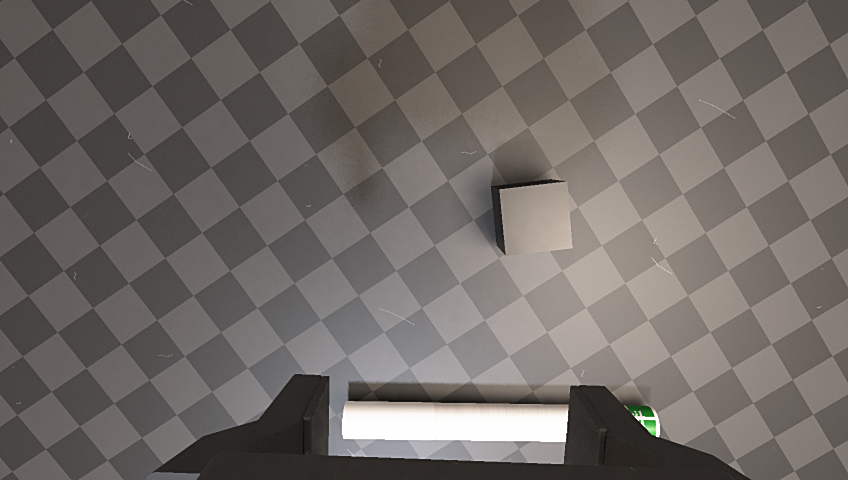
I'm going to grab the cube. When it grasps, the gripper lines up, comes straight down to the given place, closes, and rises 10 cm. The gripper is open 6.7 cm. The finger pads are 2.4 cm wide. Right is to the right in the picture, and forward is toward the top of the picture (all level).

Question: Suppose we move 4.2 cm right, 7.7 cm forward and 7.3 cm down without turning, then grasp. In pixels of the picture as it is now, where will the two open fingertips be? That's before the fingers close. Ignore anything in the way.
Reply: (462, 146) and (630, 153)

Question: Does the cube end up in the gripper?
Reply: No.

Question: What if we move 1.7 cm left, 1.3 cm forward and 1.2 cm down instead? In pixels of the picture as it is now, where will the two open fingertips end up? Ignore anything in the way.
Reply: (279, 357) and (502, 366)

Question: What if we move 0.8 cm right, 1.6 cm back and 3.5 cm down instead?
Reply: (371, 411) and (561, 419)

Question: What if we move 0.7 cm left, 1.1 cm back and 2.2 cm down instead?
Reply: (320, 415) and (525, 422)

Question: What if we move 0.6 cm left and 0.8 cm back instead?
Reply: (308, 442) and (543, 450)

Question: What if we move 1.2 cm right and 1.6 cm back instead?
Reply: (371, 466) and (605, 475)

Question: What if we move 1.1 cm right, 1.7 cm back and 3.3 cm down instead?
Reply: (378, 415) and (570, 423)
